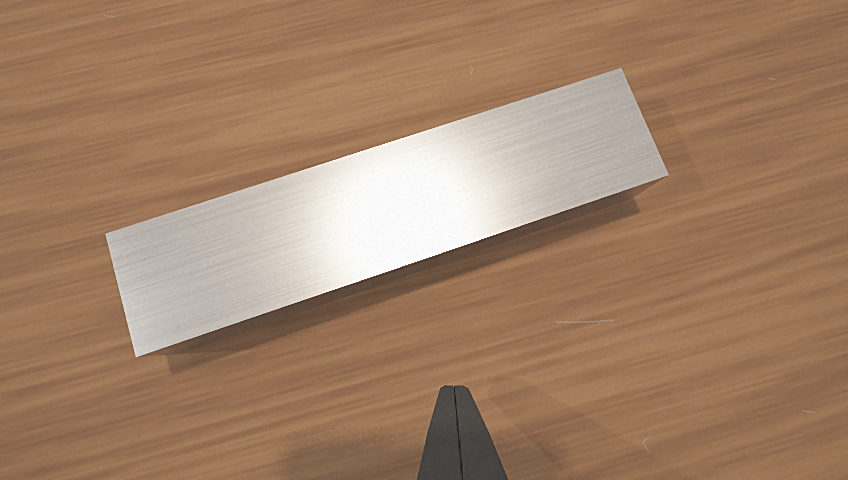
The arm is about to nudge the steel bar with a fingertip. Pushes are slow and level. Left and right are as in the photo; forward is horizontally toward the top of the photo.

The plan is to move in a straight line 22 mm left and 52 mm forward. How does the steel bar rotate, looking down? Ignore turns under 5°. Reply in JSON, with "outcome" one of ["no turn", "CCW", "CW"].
{"outcome": "CW"}
